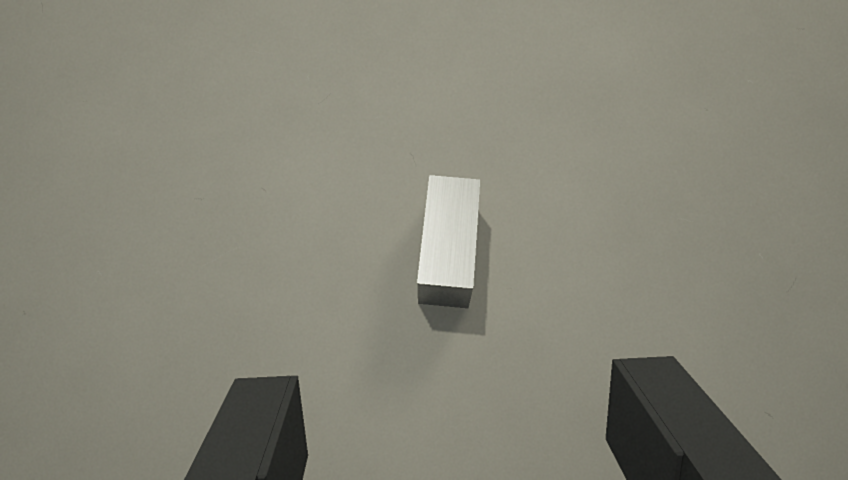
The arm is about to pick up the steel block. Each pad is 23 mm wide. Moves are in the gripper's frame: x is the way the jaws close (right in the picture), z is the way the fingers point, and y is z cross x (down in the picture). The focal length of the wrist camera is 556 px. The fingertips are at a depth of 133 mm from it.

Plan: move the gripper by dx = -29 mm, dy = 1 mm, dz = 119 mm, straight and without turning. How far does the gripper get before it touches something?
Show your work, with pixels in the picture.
Path of the gripper's tip: (456, 407) to (366, 247)
Height above the table: 95 mm to 10 mm
After 94 mm, a finger hits the steel block at (472, 282).
Answer: About 94 mm

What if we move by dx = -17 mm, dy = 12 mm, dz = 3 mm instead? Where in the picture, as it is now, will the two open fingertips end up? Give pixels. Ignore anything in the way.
(243, 454) and (535, 438)
